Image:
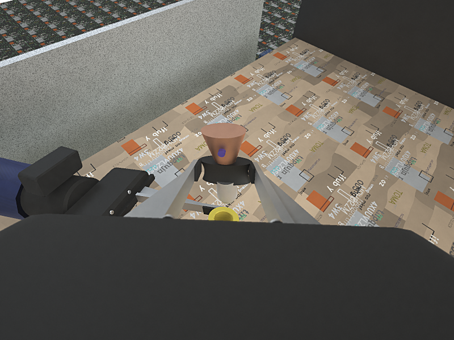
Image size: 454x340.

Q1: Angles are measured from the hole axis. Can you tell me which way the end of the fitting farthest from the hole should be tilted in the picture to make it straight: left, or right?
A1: Right
